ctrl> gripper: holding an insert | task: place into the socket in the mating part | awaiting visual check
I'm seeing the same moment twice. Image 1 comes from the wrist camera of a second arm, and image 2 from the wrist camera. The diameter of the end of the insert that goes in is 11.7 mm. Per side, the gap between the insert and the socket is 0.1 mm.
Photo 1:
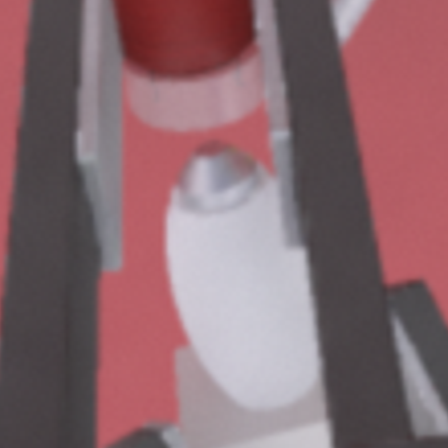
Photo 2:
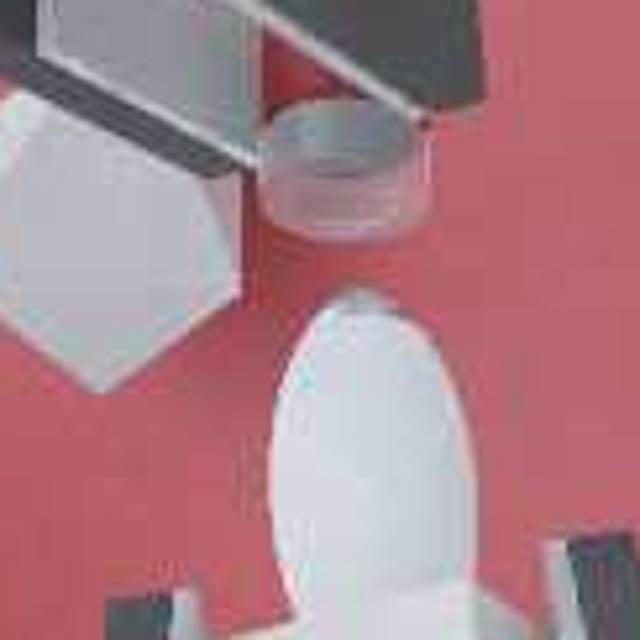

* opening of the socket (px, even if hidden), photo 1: (198, 92)
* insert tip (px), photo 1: (209, 149)
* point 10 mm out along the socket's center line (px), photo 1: (208, 155)
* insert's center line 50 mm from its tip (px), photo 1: (285, 423)
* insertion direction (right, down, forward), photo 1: [-0.13, -0.90, -0.41]
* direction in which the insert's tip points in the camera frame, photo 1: [-0.23, -0.89, -0.38]
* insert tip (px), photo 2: (358, 299)
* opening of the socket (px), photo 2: (345, 200)
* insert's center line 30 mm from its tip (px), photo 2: (378, 550)
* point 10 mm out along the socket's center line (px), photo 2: (344, 281)
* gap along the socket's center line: 11 mm
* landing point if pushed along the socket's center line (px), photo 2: (359, 211)
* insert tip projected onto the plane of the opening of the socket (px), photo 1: (199, 82)
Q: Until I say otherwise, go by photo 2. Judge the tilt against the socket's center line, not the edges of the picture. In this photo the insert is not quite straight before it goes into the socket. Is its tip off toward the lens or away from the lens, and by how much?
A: Away from the lens, 4°
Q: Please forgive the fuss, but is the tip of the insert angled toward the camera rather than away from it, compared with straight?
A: No
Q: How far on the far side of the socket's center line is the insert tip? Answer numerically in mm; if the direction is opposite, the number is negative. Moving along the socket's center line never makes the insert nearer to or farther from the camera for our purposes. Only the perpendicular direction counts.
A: +2
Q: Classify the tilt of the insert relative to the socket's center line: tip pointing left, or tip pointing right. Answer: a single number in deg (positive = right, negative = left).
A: -4
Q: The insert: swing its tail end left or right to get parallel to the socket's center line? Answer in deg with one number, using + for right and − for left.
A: -4
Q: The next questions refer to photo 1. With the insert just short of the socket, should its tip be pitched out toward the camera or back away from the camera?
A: Out toward the camera
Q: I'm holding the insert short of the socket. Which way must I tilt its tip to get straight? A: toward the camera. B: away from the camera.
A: A
